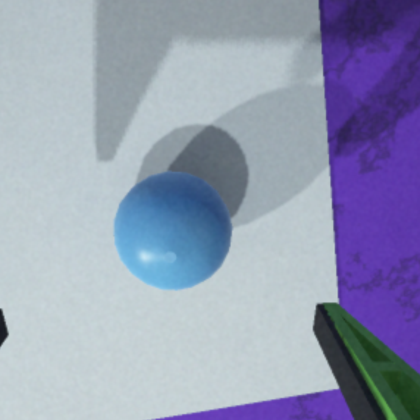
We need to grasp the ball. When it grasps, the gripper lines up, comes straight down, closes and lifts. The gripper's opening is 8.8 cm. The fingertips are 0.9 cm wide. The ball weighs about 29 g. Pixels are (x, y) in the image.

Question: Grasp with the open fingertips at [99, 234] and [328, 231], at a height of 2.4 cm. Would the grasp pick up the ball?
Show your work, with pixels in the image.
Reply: Way in: clear.
The fingers overlap it by 2.1 cm from their tips.
Width at the pads: 4.4 cm
Once gripped, the pads press on it about 10° from head-on.
Weight: about 29 g
Center of mass: [173, 231], 0.0 cm horizontally from the middle of where it's gripped
The pads can hold that.
Answer: Yes
